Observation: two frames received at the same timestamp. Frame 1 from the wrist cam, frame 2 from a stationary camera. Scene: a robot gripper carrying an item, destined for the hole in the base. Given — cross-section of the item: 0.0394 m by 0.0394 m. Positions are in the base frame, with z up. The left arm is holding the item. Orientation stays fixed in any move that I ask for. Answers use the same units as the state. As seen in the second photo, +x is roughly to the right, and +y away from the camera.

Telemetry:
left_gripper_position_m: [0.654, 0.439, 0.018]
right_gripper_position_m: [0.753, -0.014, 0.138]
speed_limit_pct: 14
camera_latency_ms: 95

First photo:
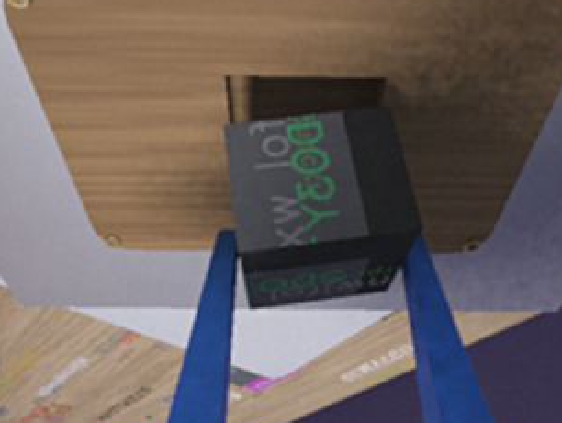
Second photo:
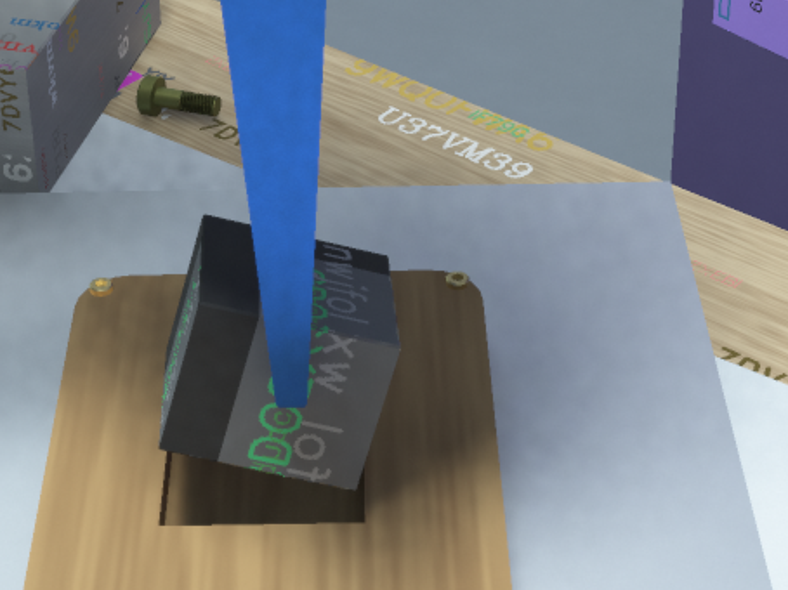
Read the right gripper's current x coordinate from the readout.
0.753

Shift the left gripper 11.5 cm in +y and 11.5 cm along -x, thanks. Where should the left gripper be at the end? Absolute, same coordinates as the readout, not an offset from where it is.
[0.539, 0.554, 0.018]

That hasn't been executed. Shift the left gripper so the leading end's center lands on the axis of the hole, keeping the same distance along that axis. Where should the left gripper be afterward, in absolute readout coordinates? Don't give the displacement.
[0.655, 0.439, 0.018]
